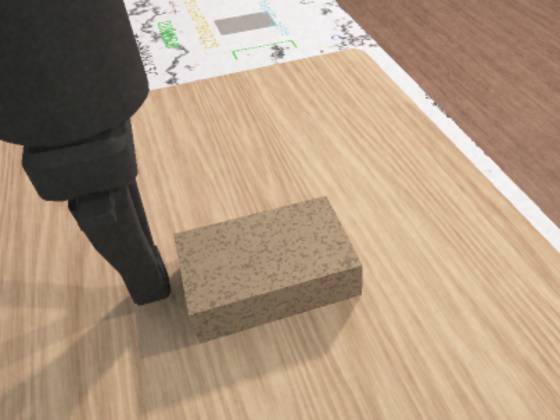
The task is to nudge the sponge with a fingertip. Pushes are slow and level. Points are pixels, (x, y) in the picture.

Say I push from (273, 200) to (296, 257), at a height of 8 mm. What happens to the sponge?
It slides, and turns clockwise by about 25° (seen from above).

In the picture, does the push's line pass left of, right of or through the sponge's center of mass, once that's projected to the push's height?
Right of it

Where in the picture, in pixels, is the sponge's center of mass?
(267, 264)
